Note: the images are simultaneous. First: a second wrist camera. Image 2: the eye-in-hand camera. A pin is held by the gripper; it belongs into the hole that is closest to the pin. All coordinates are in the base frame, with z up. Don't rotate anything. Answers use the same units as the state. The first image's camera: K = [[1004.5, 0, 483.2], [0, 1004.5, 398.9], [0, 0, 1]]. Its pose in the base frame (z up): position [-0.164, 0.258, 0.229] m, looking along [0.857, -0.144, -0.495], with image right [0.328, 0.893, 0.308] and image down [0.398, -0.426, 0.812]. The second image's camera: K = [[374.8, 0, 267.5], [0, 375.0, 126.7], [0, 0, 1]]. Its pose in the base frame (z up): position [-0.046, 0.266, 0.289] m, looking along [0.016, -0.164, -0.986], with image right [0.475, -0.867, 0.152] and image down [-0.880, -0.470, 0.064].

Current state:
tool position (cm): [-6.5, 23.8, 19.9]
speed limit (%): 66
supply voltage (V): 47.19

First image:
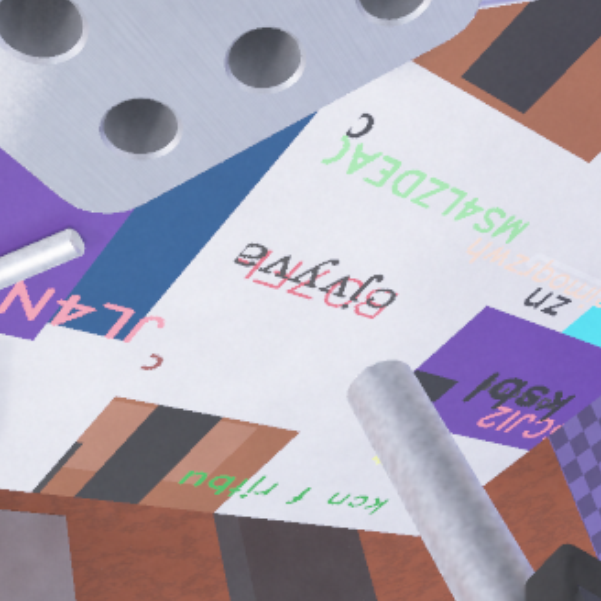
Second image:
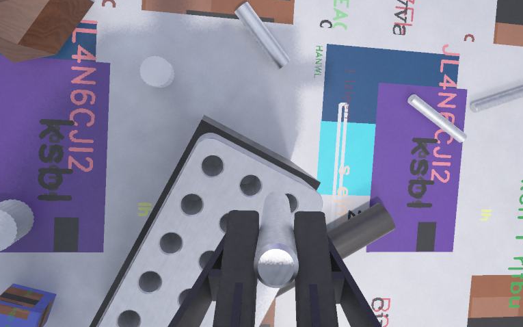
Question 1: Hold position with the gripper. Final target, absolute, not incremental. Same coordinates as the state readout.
[-6.5, 23.8, 19.9]
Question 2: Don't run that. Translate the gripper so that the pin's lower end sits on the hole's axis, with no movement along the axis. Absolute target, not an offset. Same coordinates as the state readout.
[-7.1, 23.8, 19.9]
